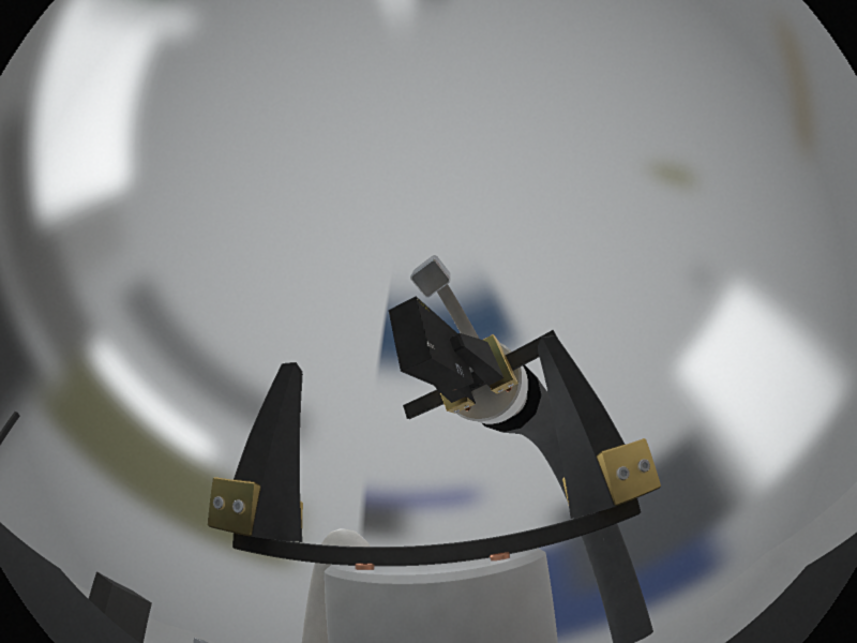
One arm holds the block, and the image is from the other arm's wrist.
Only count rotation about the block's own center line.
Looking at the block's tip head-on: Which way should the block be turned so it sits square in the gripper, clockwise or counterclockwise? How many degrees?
Counterclockwise, 4.9°
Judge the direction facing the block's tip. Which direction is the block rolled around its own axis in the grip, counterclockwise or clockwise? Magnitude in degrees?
Clockwise, 4.9°
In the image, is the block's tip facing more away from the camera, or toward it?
Toward
